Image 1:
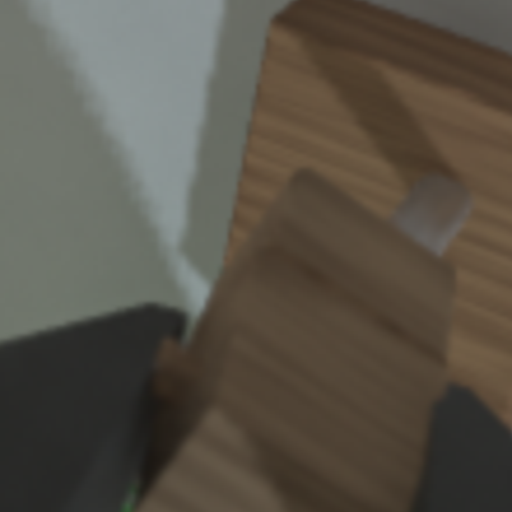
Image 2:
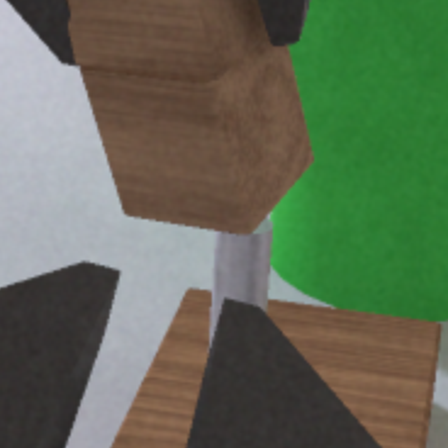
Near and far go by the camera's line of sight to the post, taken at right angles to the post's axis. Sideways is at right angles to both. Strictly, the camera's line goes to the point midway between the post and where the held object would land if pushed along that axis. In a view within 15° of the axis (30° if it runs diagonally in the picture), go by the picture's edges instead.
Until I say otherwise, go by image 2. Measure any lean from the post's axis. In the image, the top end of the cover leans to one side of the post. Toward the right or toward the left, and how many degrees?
Toward the left, 15.5°
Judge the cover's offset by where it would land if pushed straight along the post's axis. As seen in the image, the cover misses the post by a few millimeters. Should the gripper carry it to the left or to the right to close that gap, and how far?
To the right, 3.5 mm
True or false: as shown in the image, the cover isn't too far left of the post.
False
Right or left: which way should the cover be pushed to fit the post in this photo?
It should be pushed to the right.
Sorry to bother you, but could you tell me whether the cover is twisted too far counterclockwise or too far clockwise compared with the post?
Clockwise
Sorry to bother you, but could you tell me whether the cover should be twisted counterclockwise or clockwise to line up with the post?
Counterclockwise
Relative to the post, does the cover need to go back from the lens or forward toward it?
Back from the lens, 13.8 mm.
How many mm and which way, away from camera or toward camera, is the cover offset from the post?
13.8 mm toward the camera.
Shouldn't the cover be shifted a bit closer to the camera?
No
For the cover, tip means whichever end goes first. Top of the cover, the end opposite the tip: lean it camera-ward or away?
Away
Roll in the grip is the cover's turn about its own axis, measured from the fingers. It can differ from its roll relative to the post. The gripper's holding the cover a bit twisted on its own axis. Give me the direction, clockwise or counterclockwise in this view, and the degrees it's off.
Clockwise, 20.5°
